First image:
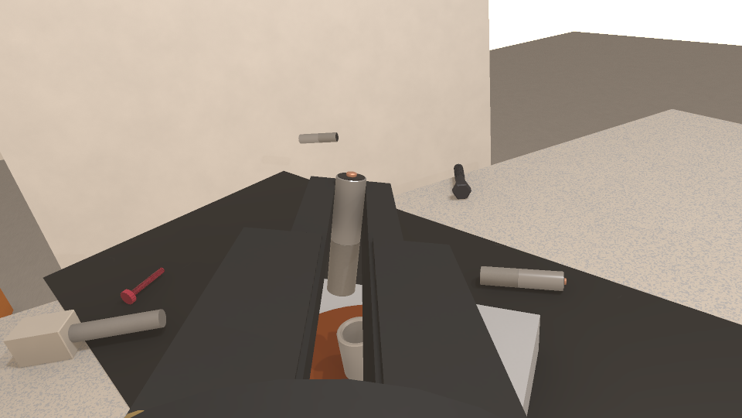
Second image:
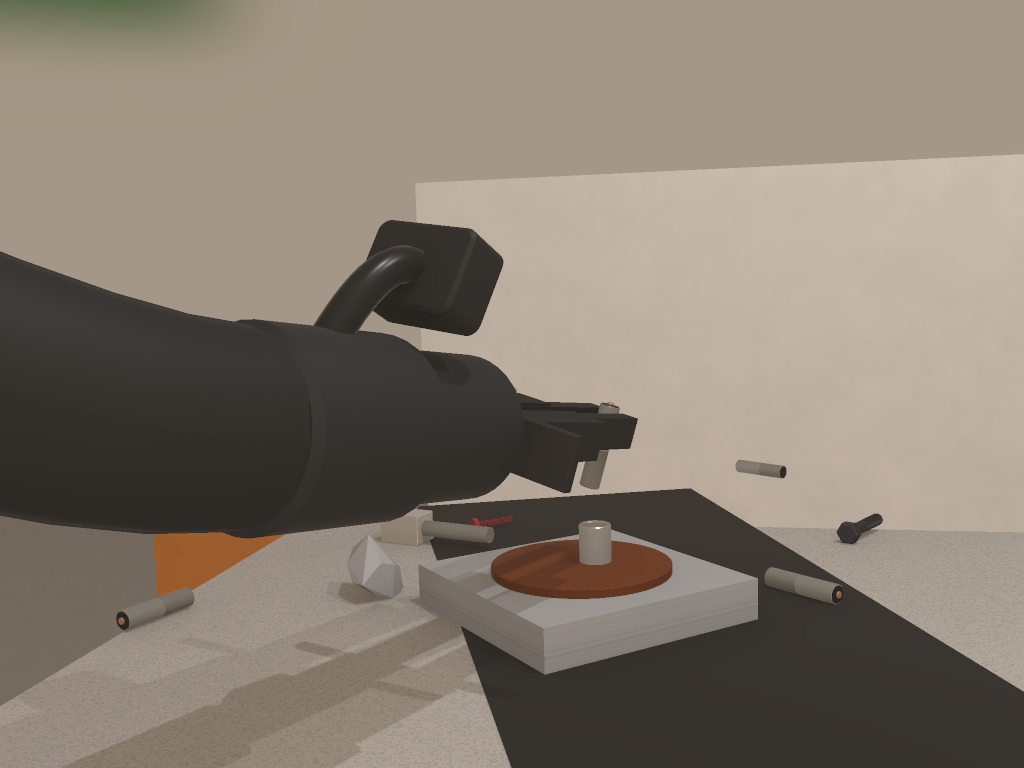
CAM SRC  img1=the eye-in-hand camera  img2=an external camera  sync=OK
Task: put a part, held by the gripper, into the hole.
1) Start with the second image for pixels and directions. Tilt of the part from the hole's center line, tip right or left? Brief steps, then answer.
Tip at [589, 486]
30 mm back along its center line: [603, 431]
If it were straight, that would be at [587, 429]
The difference has a component of 15.7 px right
At about 1.94 px/mm, that's 15.7 / 1.94 = 8.1 mm
Its top leans asin(8.1 / 30) = 16° that way, so its tip points left
Answer: left

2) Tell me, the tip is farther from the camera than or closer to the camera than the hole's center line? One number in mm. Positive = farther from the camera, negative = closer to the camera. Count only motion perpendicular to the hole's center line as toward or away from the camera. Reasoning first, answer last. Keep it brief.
The second image: tip at [589, 486], hole at [594, 523]
The first image: tip at [340, 290], hole at [357, 330]
Let g be the gap along the axis, d the offset away from the second image's camera, and s the offset to the right in the second image
s ≈ -2.5 mm
In the second image it looks 19.3 mm out along the axis: 0.97 g + 0.24 d = 19.3
In the first image it looks 15.5 mm out along the axis: 0.75 g + 0.61 d + 0.26 s = 15.5
Solving: g = 19.2 mm, d = 2.9 mm
Answer: 2.9
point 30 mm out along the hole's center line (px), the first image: [345, 266]
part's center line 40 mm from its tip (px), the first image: [350, 187]
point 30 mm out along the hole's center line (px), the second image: [593, 466]
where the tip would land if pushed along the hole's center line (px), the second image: [589, 522]
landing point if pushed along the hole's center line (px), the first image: [348, 329]
